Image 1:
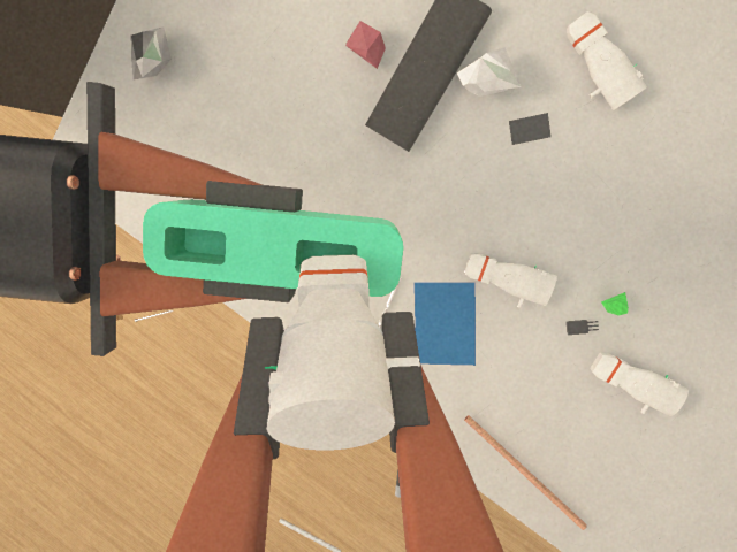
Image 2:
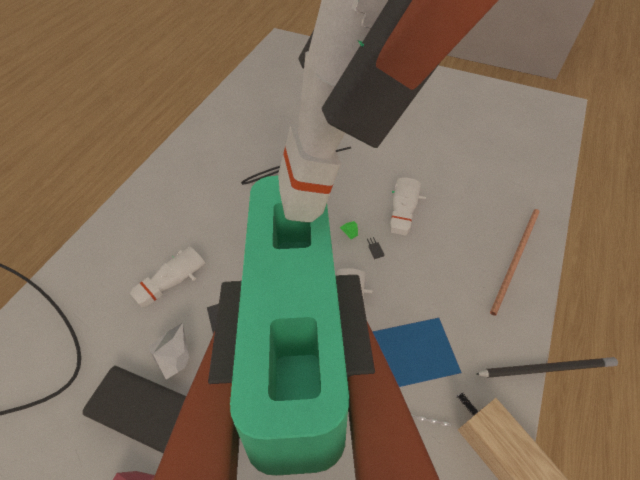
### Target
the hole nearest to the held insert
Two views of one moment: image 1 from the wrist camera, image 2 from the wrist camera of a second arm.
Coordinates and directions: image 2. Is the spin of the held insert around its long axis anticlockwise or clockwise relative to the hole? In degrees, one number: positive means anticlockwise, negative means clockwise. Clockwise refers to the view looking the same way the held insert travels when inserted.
7
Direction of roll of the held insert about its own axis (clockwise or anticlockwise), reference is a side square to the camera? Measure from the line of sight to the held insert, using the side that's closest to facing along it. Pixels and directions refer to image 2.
anticlockwise
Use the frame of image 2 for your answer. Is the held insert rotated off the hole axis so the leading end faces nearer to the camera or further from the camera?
nearer
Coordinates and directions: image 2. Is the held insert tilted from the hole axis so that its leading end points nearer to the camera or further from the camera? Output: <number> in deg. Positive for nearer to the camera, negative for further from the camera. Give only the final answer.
5
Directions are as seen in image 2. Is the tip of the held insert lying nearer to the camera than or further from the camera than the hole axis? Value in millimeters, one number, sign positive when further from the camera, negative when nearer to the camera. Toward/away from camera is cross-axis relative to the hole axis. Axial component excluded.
3.6
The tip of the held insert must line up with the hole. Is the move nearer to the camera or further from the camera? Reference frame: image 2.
nearer
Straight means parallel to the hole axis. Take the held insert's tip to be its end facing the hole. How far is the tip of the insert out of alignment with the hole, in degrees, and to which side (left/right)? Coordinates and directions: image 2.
17 degrees, left
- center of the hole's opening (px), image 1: [326, 259]
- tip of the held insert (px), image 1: [334, 267]
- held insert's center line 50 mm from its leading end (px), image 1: [332, 355]
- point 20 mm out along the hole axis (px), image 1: [320, 269]
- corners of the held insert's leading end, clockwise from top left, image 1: [309, 256], [358, 254], [358, 277], [311, 279]
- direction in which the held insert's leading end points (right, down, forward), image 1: [-0.05, -0.49, 0.87]
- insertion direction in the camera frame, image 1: [0.01, -0.20, 0.98]
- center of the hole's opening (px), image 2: [291, 224]
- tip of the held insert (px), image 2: [296, 205]
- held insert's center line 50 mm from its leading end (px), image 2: [343, 48]
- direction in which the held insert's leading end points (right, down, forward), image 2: [-0.28, 0.76, 0.59]
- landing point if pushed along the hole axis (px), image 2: [296, 216]
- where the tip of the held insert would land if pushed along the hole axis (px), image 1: [335, 264]
